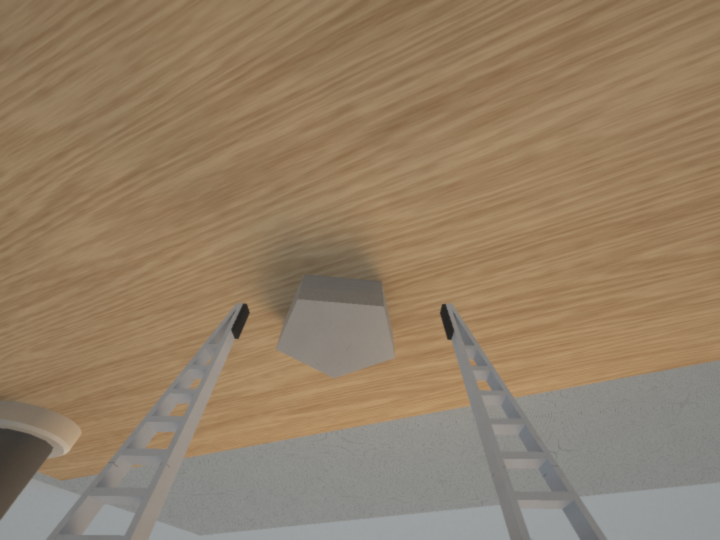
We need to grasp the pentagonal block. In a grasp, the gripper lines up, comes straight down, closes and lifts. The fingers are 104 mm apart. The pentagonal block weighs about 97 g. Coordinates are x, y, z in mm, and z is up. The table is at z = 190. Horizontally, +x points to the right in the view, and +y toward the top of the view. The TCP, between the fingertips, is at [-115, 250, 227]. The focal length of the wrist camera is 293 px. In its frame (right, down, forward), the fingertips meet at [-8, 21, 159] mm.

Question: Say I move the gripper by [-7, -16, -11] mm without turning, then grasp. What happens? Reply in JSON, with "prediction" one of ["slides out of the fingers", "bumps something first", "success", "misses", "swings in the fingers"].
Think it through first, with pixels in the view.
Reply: Open fingertips: [249, 313] and [421, 314]
Their height above the table: 26 mm
Way in: clear.
Between the pads: nothing. They close 2 mm short of it.
Answer: {"prediction": "misses"}
